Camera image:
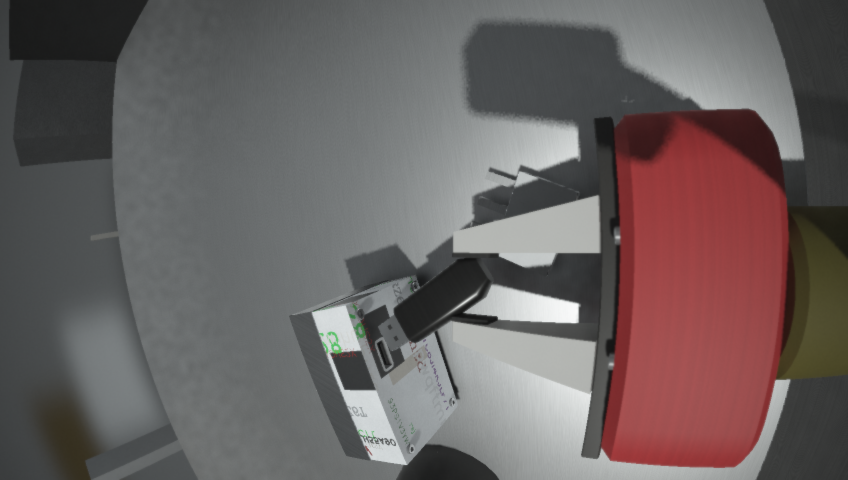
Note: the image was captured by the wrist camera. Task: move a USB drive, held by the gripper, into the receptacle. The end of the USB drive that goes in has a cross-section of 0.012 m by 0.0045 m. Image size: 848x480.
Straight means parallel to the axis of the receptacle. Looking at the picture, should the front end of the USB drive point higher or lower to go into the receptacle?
higher

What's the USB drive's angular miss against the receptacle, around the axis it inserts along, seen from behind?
11 degrees clockwise

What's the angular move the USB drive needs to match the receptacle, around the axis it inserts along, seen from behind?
11 degrees counterclockwise

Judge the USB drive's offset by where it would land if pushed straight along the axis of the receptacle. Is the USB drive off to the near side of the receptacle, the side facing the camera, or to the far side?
near

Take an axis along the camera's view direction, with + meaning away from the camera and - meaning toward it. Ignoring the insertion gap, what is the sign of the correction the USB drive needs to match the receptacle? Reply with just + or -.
+

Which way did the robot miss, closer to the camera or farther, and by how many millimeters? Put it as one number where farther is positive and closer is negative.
-2.5 mm

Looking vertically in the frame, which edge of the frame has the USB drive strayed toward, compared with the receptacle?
The top edge
